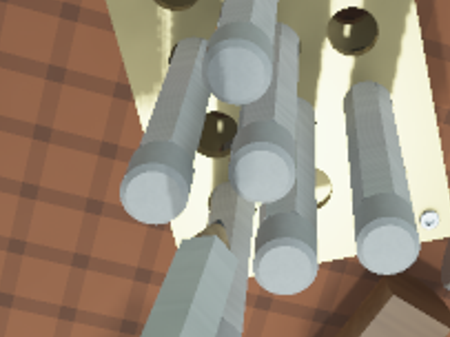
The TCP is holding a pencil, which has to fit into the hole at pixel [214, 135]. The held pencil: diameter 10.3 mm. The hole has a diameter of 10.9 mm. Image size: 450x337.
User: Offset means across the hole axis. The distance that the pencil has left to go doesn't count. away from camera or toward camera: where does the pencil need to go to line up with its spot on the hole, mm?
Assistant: away from camera, 9.4 mm
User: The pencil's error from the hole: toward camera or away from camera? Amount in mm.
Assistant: Toward camera, 9.4 mm.
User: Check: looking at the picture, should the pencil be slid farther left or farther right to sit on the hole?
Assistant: Farther left
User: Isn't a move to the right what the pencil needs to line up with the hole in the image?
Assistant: No
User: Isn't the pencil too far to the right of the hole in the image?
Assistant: Yes
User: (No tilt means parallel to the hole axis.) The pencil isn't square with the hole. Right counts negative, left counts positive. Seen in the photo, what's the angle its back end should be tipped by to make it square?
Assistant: -5°
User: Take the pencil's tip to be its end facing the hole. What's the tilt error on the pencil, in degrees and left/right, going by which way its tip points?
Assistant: 5° right
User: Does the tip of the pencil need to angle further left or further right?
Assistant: Further left
